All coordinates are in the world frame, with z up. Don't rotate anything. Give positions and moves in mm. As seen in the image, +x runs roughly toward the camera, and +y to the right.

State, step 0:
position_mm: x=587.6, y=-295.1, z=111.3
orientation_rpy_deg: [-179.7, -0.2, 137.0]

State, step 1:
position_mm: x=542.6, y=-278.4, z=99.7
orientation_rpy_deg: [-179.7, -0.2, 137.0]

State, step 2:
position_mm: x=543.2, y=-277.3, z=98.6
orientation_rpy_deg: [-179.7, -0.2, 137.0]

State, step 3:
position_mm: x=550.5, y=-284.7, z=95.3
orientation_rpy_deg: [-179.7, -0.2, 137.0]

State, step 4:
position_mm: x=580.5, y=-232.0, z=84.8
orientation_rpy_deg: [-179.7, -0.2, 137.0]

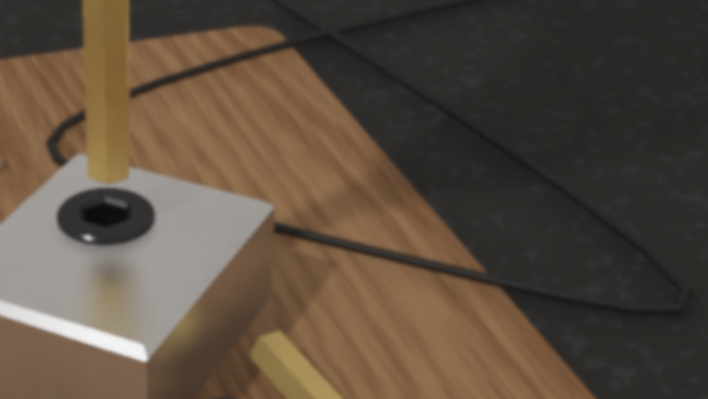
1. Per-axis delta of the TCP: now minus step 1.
x=37.9, y=46.4, z=-14.9

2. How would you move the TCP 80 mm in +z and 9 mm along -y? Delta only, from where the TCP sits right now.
x=0.0, y=-9.0, z=80.0

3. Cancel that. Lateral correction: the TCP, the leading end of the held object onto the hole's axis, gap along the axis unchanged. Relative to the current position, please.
x=-1.8, y=-0.5, z=0.0
